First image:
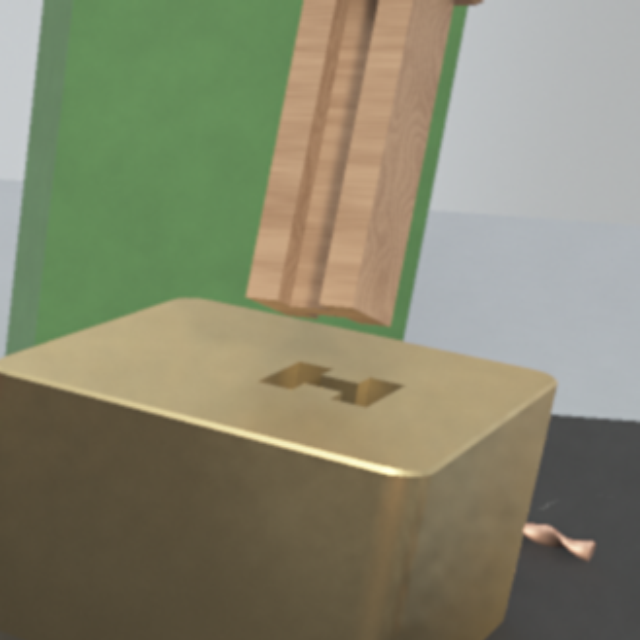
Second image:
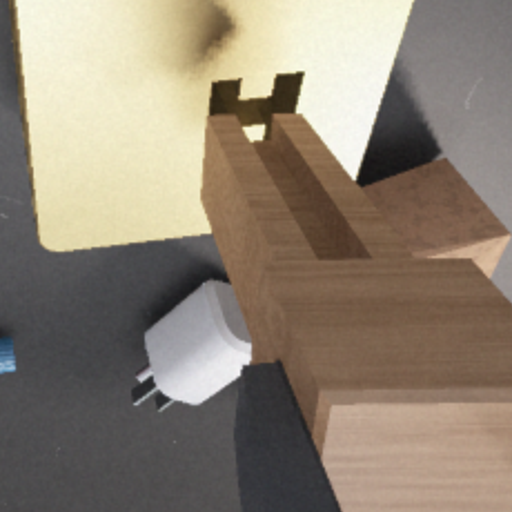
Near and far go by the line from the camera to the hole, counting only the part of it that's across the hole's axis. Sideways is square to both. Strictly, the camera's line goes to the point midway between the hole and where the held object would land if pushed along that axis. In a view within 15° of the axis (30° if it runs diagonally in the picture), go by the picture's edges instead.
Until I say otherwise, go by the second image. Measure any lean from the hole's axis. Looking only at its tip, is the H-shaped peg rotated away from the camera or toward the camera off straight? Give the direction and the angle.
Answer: Away from the camera, 19°
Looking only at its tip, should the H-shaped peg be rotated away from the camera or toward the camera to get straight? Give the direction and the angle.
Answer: Toward the camera, 19°
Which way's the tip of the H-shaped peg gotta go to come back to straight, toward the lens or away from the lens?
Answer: Toward
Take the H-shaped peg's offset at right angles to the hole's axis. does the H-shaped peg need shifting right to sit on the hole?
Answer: yes
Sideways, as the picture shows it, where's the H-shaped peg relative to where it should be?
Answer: Too far left
